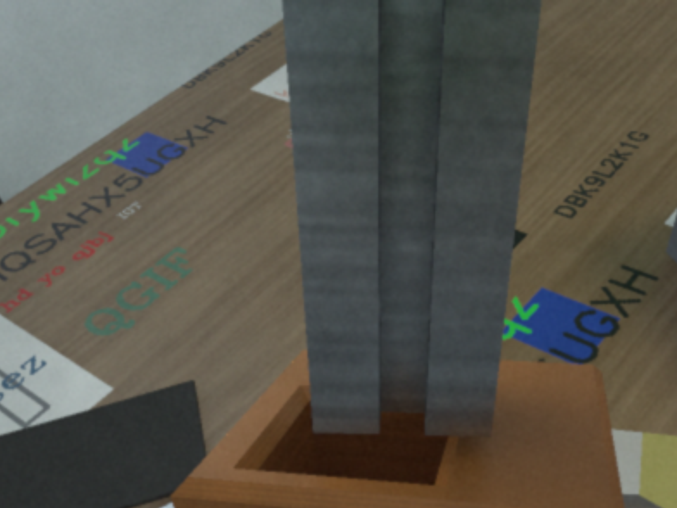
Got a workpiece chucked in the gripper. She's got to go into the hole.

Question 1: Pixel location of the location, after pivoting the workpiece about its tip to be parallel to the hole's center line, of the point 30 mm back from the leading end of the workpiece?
[398, 106]
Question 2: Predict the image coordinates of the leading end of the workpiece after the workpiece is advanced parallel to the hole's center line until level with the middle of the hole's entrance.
[403, 418]
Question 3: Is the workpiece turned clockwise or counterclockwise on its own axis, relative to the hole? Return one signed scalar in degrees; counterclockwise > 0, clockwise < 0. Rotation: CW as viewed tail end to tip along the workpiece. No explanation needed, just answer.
+10
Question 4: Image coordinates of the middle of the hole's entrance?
[362, 428]
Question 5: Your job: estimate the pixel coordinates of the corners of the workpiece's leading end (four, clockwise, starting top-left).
[331, 363], [476, 367], [491, 436], [313, 432]
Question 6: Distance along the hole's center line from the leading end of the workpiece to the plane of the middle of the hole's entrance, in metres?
0.0030 m
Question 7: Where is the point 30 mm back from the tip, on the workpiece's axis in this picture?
[409, 107]
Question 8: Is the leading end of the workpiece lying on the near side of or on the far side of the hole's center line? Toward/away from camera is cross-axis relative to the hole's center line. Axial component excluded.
Far side
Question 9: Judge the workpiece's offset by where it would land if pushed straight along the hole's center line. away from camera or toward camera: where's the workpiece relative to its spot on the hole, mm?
away from camera, 2.4 mm
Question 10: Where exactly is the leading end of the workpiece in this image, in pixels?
[403, 396]
